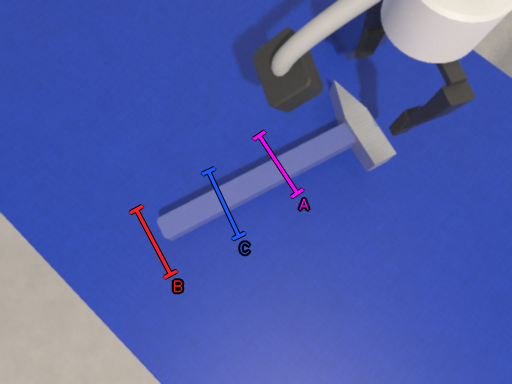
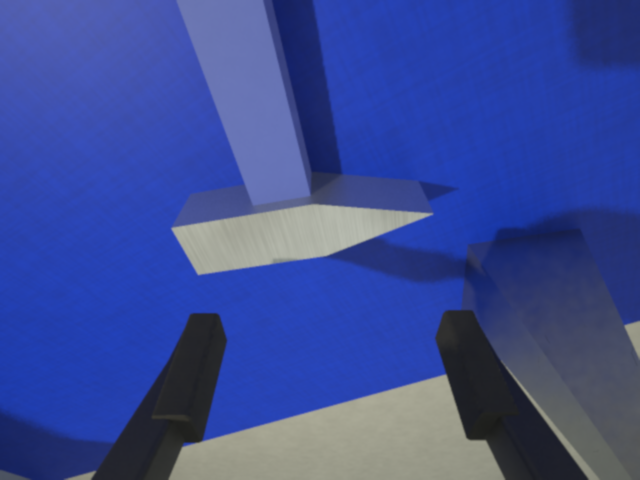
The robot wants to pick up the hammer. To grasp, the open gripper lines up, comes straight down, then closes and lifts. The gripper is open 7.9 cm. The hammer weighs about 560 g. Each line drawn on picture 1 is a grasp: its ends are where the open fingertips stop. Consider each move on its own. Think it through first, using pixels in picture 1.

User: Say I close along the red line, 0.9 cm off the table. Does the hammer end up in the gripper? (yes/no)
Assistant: Open fingertips: [136, 209] and [170, 274]
Way in: clear.
Between the pads: nothing. They close 0.7 cm to the side of it.
Answer: no

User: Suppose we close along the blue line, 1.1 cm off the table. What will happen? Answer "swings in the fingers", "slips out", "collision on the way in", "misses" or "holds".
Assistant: Open fingertips: [208, 171] and [238, 236]
Way in: clear.
The fingers overlap it by 1.0 cm from their tips.
Width at the pads: 2.5 cm
Once gripped, the pads press on it head-on.
Weight: about 560 g
Center of mass: [348, 137], 15.9 cm horizontally from the middle of where it's gripped
That's more twist than the pads can resist.
Answer: swings in the fingers
